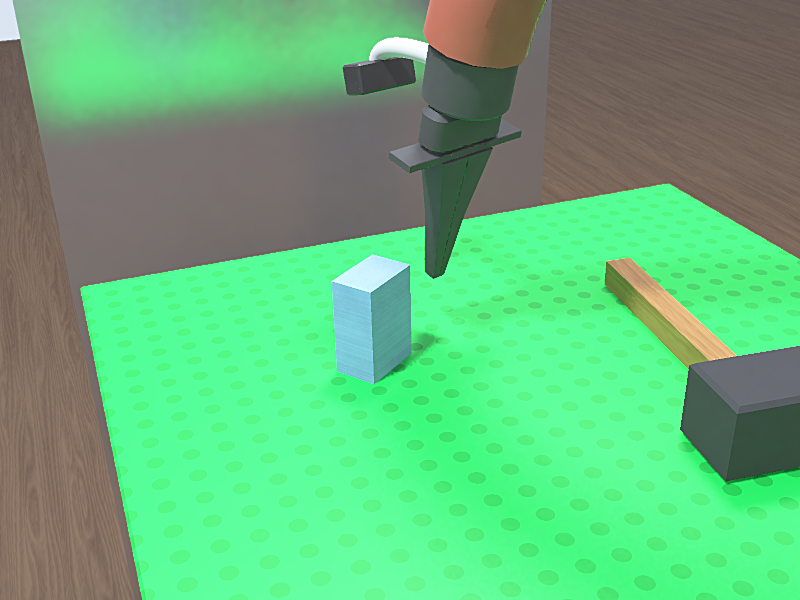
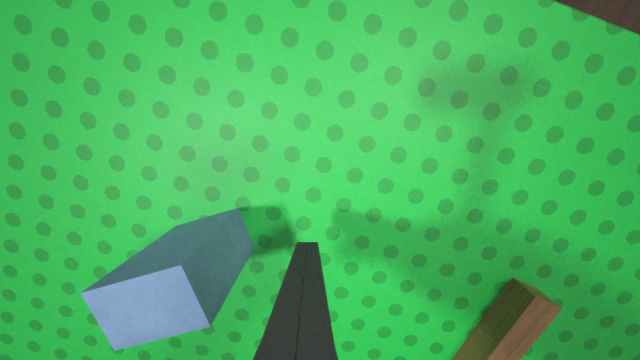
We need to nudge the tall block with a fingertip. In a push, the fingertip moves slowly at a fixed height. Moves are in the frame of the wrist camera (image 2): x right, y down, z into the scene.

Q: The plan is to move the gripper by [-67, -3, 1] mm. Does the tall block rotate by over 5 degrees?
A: Yes.
